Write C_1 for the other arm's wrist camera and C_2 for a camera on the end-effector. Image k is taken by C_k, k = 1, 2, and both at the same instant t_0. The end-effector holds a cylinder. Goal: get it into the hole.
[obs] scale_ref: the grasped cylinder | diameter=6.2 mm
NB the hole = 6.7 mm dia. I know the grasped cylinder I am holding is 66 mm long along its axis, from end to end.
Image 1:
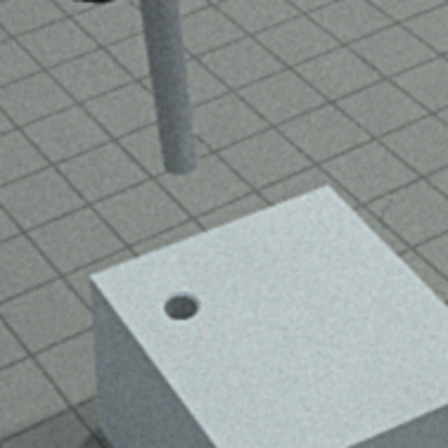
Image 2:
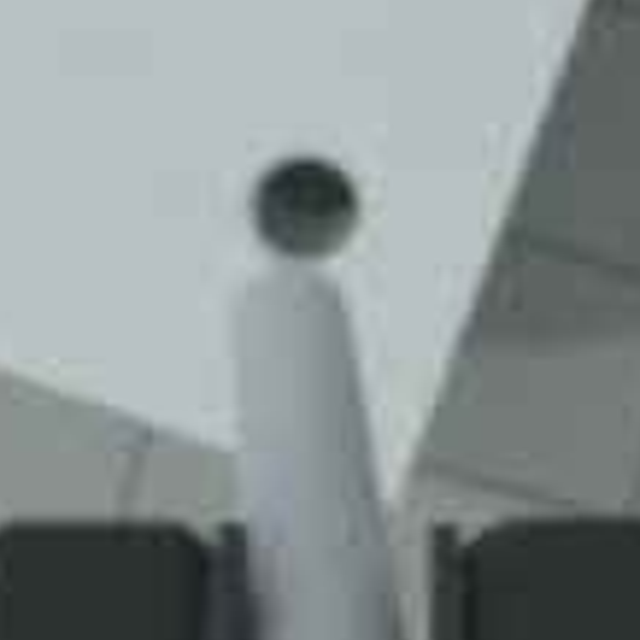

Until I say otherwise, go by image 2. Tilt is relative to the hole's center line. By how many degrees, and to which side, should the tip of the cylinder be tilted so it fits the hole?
4° to the right
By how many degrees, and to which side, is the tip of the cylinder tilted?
4° to the left
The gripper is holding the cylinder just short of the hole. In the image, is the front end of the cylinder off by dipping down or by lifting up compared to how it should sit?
up
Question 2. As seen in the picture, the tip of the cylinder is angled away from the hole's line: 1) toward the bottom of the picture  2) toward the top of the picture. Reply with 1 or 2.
2
